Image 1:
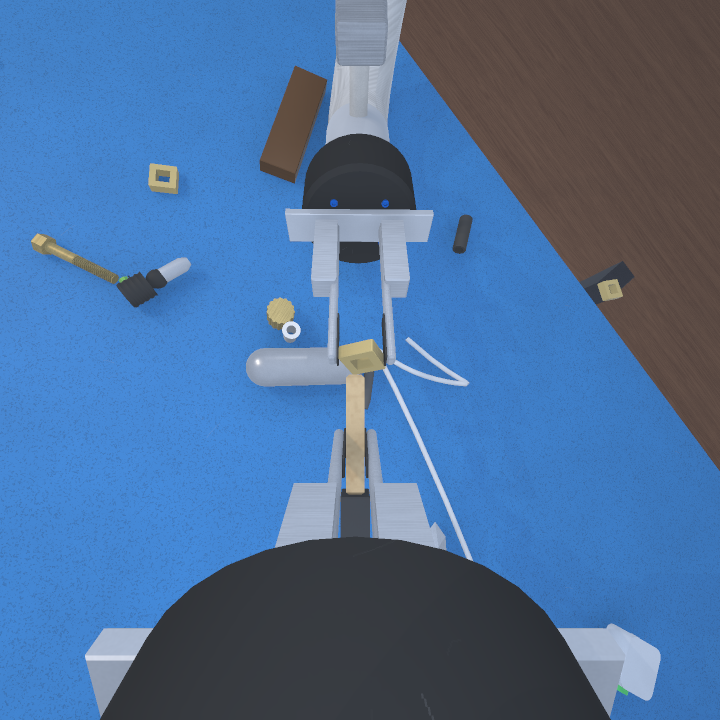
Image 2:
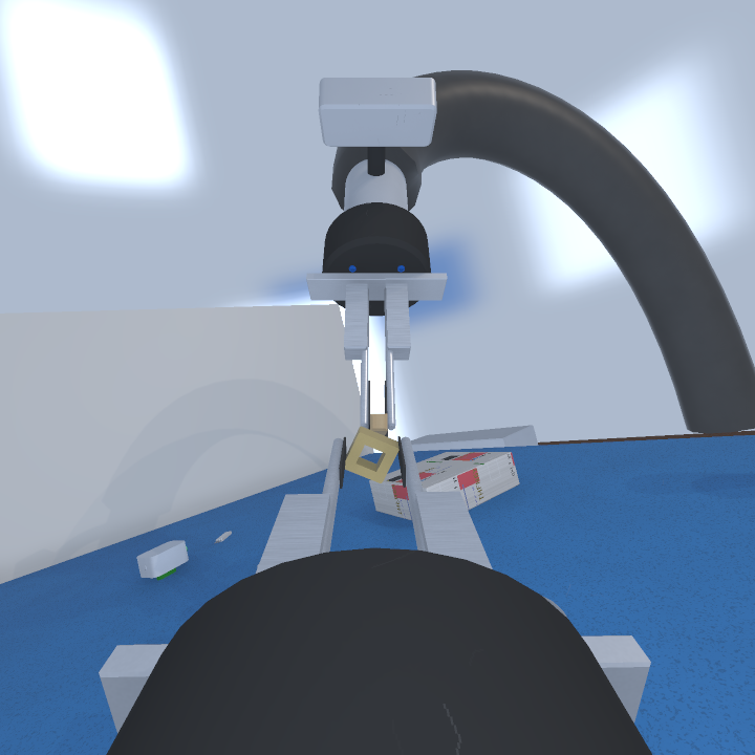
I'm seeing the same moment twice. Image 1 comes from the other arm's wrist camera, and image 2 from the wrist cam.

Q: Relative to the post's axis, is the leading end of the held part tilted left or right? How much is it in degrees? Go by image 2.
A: Right, 1°
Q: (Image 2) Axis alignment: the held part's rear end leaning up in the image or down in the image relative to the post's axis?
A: Down
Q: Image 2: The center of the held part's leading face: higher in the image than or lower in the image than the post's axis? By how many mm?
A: Lower, 15 mm
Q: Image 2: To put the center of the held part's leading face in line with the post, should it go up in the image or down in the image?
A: Up
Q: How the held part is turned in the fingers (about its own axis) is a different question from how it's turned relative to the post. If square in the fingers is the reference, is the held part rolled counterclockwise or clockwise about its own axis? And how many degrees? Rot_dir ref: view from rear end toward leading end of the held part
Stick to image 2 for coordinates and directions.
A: Clockwise, 25°
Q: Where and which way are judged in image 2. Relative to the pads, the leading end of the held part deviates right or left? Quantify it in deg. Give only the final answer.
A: Right, 2°
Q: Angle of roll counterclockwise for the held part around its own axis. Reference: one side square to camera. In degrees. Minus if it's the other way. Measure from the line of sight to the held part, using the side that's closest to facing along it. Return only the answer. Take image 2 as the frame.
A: -21
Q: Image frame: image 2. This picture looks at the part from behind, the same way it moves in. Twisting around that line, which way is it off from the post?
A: Clockwise.
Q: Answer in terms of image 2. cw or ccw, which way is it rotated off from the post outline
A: cw
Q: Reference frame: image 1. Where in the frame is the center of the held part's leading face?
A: (362, 363)
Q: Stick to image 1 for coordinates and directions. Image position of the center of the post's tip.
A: (355, 374)
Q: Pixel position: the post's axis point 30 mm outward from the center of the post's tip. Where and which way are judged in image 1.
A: (355, 315)
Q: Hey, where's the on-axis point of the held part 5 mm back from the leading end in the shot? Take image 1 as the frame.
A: (362, 355)
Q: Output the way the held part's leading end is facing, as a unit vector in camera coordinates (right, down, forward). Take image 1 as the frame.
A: [-0.03, 0.86, -0.50]
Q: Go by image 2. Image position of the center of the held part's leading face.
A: (371, 451)
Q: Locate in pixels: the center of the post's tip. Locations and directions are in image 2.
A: (378, 422)
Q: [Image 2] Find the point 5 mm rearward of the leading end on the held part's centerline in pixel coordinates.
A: (370, 456)
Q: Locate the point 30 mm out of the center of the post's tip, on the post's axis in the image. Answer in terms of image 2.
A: (380, 415)
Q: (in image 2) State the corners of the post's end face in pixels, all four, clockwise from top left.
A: (372, 416), (384, 416), (384, 428), (372, 428)
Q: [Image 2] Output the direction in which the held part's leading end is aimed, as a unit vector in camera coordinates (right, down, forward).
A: [0.02, -0.29, 0.96]
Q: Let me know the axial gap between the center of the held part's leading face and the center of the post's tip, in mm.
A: 6 mm
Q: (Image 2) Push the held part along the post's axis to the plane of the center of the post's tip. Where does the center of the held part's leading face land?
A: (371, 451)
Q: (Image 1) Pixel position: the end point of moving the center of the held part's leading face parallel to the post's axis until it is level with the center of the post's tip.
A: (362, 375)
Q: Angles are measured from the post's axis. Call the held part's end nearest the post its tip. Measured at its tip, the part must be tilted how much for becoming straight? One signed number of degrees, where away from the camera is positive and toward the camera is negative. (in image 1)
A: +28°
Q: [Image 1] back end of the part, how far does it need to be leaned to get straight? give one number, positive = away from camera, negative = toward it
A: -28°
